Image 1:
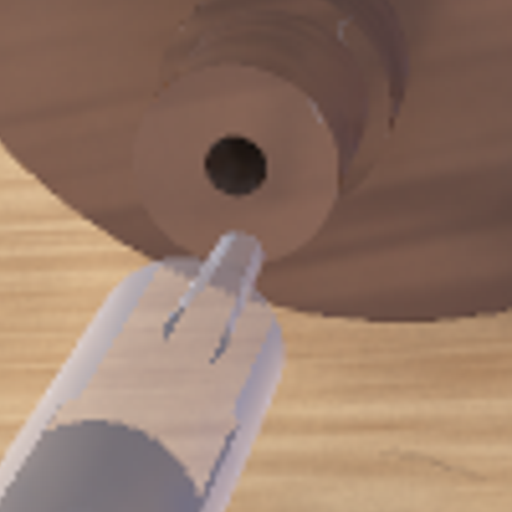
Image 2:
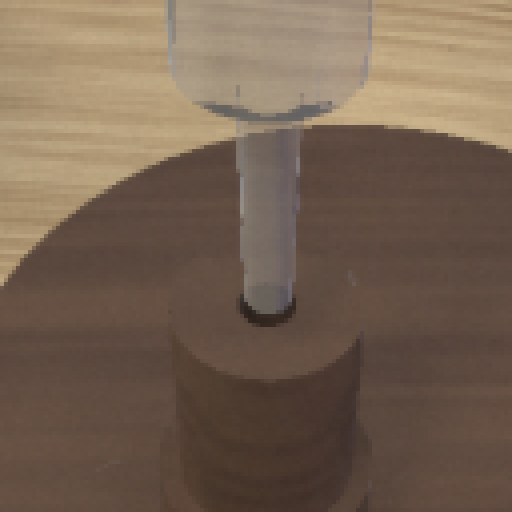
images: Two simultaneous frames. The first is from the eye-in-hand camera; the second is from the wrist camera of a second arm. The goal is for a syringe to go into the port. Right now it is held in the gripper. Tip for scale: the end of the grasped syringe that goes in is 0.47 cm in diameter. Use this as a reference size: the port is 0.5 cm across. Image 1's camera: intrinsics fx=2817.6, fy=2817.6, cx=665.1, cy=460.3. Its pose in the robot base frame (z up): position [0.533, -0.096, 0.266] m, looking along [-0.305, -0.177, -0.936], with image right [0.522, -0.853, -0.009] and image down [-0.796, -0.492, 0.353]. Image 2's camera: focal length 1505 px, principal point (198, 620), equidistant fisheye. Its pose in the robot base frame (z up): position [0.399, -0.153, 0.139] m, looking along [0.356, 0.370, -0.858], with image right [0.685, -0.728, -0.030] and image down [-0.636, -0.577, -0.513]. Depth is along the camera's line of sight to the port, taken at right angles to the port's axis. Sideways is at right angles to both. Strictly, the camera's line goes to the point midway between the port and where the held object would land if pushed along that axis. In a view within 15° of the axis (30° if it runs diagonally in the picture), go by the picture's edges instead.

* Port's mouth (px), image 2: (267, 304)
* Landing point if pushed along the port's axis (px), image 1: (252, 230)
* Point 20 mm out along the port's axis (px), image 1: (195, 234)
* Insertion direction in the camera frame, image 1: [0.01, -0.35, 0.94]
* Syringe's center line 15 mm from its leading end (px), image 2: (269, 154)
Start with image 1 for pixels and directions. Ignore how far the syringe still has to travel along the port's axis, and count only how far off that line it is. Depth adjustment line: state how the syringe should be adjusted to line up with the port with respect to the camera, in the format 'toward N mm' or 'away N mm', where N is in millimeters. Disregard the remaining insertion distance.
toward 4.1 mm
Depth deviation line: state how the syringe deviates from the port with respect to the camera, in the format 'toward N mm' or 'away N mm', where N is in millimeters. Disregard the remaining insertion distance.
away 4.1 mm
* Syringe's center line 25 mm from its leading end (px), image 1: (186, 354)
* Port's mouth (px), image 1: (236, 166)
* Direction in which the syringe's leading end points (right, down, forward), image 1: [0.01, -0.35, 0.94]
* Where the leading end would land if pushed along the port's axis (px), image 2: (267, 353)
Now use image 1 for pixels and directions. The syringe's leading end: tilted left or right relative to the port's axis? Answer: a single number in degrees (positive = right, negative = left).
0
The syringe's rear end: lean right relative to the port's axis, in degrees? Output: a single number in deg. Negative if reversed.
0
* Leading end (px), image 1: (239, 254)
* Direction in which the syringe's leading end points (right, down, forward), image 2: [0.03, 0.51, 0.86]
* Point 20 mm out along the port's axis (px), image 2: (268, 124)
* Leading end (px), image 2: (268, 296)
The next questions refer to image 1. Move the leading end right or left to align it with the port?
Left
